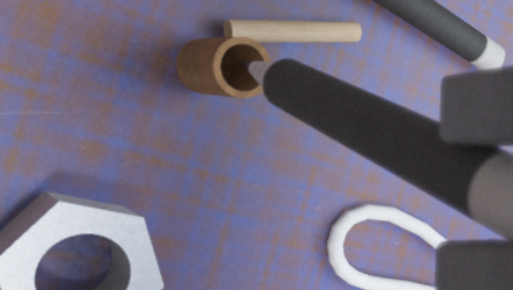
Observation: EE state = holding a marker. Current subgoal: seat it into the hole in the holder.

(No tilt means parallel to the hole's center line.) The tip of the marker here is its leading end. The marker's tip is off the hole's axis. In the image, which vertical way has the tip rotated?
Up
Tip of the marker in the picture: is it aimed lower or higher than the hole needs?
higher
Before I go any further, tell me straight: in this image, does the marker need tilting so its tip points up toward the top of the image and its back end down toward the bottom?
No
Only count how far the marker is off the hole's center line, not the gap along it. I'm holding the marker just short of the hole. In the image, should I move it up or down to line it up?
down
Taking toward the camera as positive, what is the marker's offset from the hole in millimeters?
1.8 mm
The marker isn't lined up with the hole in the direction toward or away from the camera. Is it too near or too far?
Too near
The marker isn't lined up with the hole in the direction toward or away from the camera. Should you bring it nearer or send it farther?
Farther
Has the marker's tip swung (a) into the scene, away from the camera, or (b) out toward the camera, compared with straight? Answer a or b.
a
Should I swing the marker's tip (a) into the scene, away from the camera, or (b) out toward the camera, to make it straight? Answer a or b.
b
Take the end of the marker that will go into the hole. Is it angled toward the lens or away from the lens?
Away from the lens
